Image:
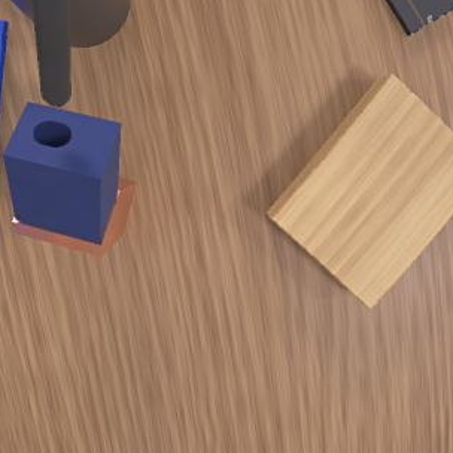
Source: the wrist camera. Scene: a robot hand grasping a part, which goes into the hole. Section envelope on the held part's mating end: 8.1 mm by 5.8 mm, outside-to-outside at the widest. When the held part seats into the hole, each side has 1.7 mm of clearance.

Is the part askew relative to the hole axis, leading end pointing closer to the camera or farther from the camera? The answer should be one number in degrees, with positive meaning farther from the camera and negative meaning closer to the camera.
12
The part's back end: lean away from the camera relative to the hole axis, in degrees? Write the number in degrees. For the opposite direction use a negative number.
-12
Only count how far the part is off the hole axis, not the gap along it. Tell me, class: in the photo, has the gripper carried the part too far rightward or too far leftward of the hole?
It has carried it too far rightward.
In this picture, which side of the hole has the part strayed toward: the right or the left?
It has strayed toward the right.
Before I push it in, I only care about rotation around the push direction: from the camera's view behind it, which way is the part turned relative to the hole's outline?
Counterclockwise
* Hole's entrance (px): (52, 133)
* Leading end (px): (56, 101)
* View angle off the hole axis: 38°
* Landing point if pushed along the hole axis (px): (58, 135)
